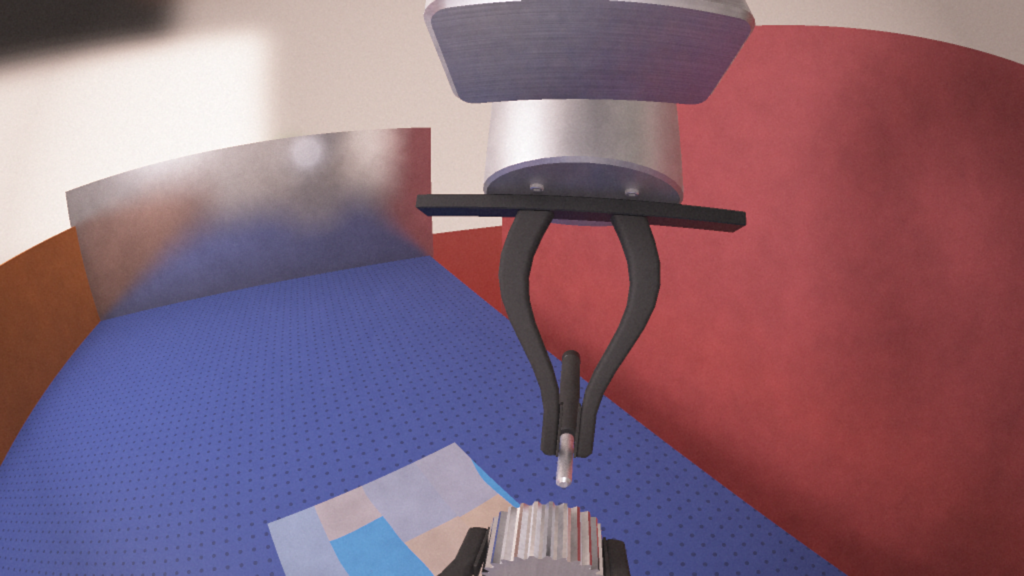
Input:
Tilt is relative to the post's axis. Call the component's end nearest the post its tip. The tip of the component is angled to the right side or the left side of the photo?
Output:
It is angled to the left side.
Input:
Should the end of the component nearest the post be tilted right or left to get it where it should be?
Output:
right
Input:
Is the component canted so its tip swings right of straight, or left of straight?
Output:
Left
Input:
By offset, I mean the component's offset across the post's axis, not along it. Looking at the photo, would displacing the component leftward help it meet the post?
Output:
No
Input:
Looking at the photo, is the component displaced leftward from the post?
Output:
Yes
